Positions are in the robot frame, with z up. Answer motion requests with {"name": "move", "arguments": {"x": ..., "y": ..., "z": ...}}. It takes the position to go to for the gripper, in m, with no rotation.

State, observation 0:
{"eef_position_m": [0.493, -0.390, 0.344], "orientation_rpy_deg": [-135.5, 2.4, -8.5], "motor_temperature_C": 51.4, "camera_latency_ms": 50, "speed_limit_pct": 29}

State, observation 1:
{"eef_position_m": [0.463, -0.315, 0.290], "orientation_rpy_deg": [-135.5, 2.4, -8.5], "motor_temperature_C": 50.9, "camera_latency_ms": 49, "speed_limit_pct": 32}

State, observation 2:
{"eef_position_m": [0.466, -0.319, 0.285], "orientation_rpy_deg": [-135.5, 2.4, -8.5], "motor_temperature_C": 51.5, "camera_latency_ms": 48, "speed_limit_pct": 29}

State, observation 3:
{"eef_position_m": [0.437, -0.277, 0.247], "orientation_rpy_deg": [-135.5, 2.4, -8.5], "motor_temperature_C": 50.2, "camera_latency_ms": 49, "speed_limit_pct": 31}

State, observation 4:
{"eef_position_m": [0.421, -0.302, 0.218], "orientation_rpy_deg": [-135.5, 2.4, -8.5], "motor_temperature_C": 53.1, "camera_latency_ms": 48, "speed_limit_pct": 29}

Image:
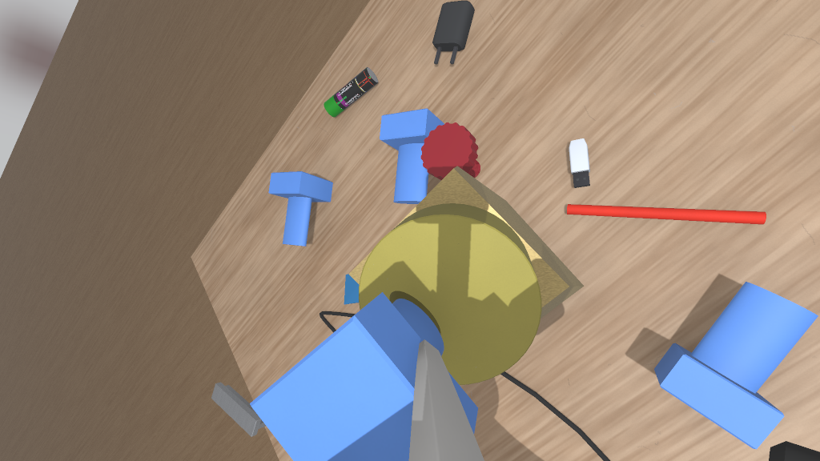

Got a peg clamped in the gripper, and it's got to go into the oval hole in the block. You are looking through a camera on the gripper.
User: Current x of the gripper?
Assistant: 0.421
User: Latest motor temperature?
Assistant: 53.1 C
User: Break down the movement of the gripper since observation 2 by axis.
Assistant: [-0.045, 0.017, -0.067]
